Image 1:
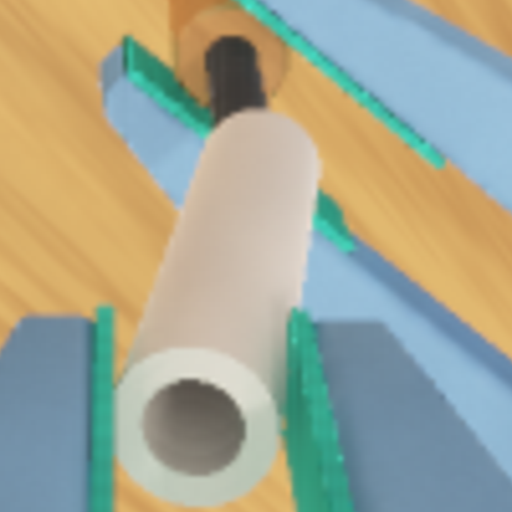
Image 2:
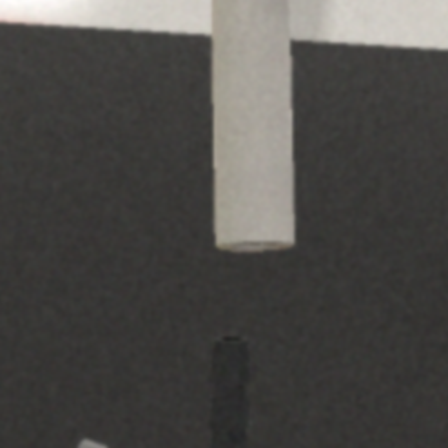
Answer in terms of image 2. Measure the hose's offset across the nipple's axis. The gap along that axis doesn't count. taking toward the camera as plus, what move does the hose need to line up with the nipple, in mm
+3 mm
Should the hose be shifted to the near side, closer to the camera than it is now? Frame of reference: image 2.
Yes
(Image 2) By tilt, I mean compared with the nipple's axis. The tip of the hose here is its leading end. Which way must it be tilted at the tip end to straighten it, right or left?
left
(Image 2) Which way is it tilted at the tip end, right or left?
right
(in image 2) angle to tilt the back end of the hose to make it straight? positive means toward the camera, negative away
+11°
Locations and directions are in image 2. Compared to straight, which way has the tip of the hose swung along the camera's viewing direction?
Toward the camera
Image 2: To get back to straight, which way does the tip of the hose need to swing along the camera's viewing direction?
Away from the camera
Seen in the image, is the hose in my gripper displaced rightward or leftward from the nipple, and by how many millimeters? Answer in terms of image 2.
Rightward, 3 mm
